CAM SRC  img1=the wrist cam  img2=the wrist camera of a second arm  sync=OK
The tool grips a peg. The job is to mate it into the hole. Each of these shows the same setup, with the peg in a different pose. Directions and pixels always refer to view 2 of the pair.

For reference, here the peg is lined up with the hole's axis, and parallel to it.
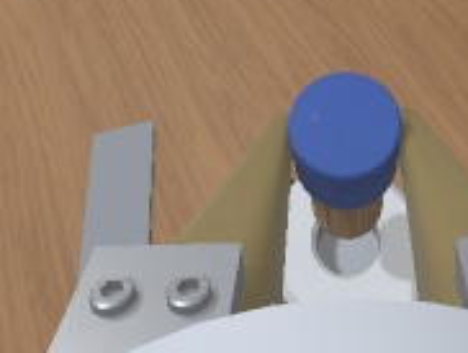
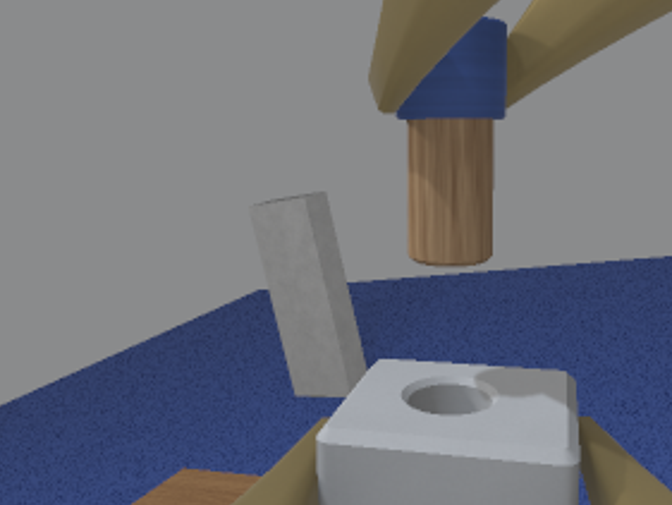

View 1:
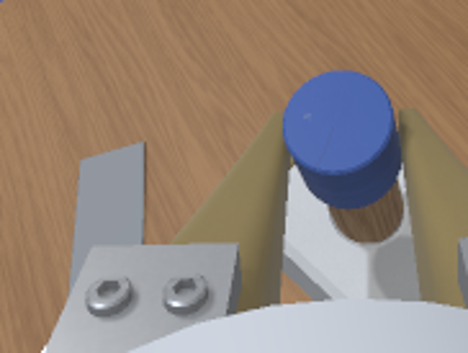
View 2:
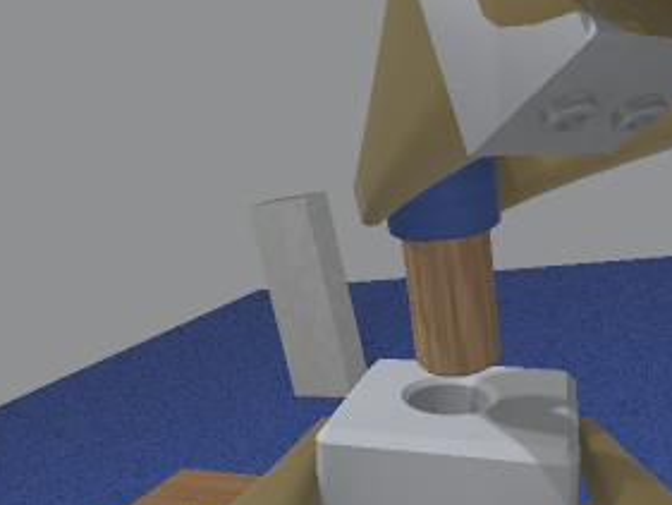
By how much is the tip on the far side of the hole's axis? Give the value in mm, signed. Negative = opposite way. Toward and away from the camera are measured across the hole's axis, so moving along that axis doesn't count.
-3.4

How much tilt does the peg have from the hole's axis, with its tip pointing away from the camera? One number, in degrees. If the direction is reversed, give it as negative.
+5

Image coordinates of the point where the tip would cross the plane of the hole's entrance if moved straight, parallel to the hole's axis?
(459, 401)

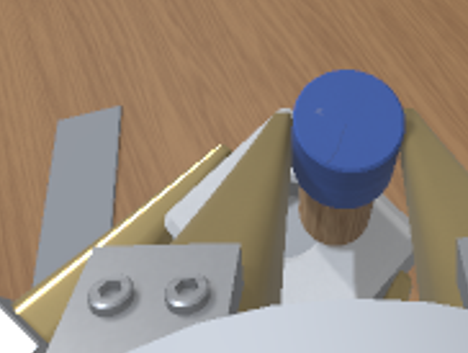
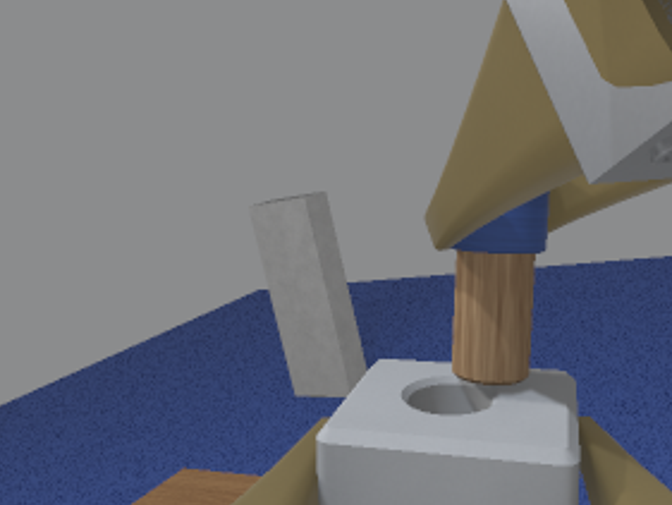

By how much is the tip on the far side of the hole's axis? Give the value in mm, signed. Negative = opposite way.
+7.0

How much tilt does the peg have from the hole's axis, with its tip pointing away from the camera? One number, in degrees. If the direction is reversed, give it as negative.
-6

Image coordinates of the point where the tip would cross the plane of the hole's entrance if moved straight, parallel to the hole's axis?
(489, 381)
